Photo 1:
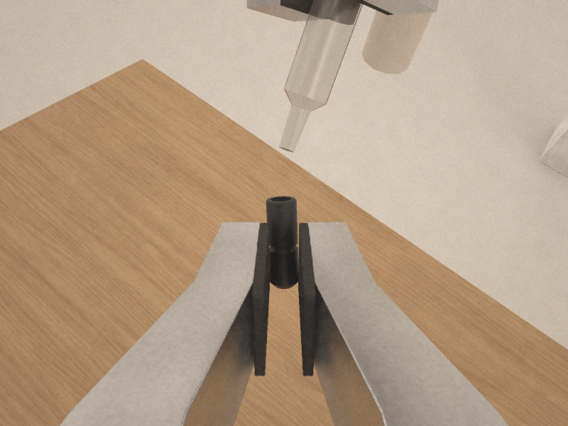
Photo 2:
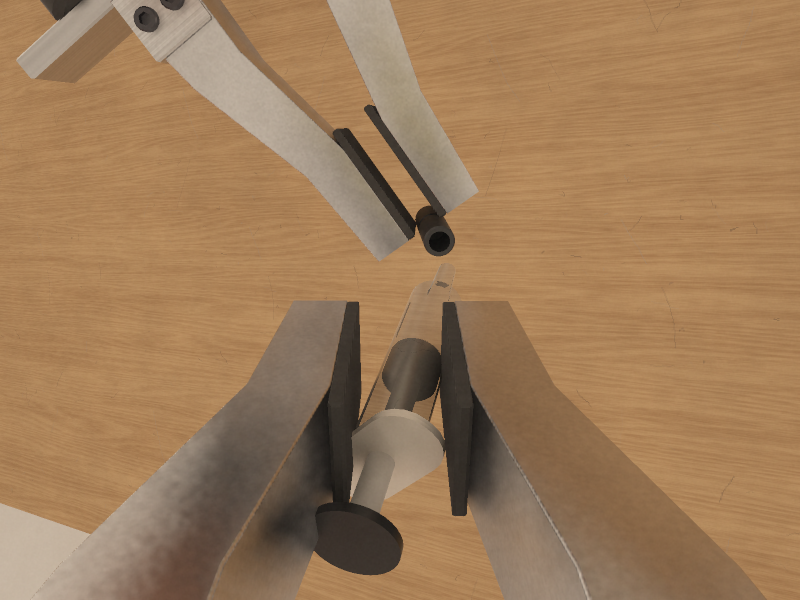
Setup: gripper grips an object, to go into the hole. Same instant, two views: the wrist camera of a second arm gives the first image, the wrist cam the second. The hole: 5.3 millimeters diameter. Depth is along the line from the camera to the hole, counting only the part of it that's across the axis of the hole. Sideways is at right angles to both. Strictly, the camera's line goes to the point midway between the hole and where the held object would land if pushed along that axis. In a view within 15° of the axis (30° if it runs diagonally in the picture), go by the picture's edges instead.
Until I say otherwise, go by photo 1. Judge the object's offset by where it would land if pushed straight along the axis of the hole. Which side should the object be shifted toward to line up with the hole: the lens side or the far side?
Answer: the lens side
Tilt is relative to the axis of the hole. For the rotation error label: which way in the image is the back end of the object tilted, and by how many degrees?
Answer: Right, 22°
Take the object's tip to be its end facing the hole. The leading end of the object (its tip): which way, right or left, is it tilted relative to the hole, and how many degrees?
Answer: Left, 22°
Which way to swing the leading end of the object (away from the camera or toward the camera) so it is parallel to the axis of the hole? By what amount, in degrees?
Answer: toward, 1°
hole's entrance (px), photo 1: (281, 199)
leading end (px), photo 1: (286, 149)
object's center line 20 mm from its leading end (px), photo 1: (313, 72)
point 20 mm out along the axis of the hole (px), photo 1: (278, 119)
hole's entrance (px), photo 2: (439, 241)
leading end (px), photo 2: (447, 270)
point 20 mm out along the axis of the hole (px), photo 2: (451, 267)
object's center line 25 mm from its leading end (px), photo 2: (425, 333)
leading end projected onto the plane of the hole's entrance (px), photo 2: (440, 254)
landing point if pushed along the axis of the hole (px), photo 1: (287, 196)
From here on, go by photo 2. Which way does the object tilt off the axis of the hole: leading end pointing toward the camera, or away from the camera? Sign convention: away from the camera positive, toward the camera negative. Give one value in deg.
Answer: -4
